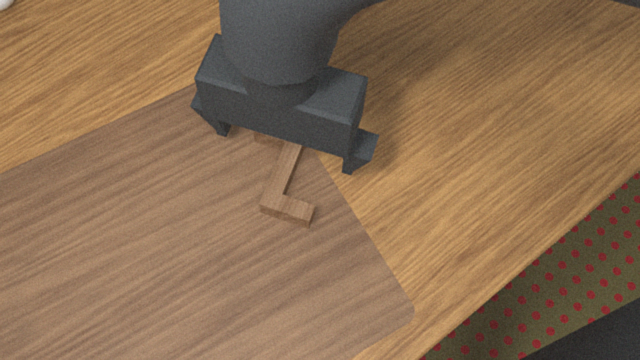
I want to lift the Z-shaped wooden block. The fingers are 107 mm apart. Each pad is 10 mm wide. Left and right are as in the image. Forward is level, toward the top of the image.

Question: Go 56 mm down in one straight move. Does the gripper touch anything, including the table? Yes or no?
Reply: Yes
